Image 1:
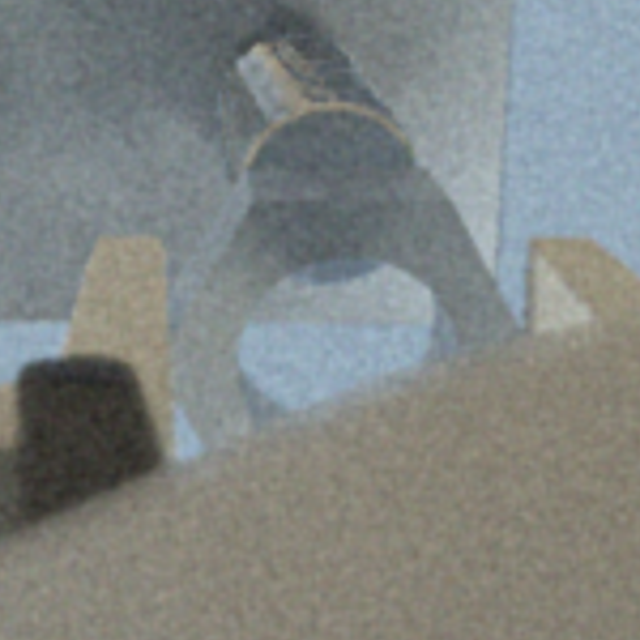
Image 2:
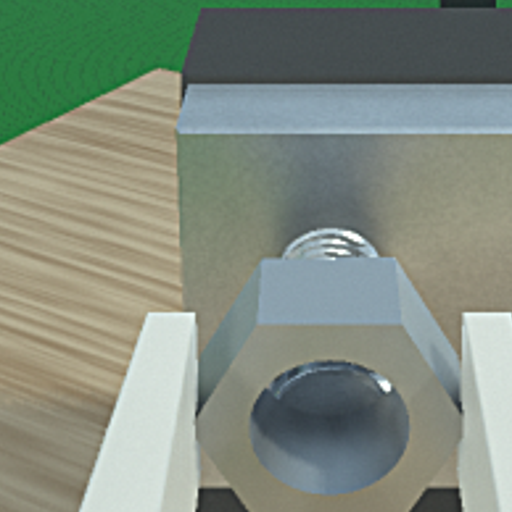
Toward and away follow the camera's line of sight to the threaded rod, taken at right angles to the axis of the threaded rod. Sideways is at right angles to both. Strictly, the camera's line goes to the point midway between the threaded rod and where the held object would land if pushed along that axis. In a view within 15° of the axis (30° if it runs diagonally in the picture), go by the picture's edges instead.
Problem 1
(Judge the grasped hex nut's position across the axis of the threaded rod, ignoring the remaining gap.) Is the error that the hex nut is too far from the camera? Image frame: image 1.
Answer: Yes

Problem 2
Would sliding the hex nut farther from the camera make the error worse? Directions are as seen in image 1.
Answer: Yes

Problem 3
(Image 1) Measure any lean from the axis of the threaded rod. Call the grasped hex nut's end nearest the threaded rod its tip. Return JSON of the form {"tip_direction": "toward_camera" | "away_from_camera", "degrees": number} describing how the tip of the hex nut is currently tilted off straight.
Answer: {"tip_direction": "away_from_camera", "degrees": 2.0}

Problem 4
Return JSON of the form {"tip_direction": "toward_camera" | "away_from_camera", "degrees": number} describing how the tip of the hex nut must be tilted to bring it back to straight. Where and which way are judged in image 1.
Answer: {"tip_direction": "toward_camera", "degrees": 2.0}

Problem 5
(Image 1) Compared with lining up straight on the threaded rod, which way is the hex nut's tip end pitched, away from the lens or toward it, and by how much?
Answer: Away from the lens, 2.0°

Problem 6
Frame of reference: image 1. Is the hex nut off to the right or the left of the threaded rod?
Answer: It's off to the left.

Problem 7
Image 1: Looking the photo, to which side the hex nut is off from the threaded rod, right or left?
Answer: Left
